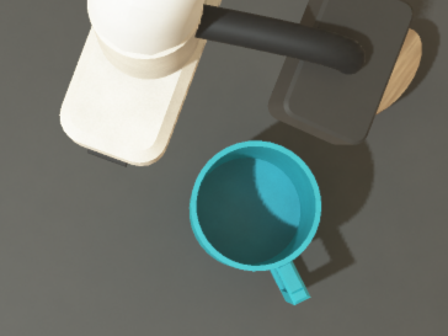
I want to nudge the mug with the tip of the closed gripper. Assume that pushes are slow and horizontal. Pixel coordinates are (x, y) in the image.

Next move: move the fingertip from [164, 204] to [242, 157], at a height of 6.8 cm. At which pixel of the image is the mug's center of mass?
[254, 216]

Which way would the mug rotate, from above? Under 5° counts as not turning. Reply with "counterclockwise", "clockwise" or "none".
clockwise
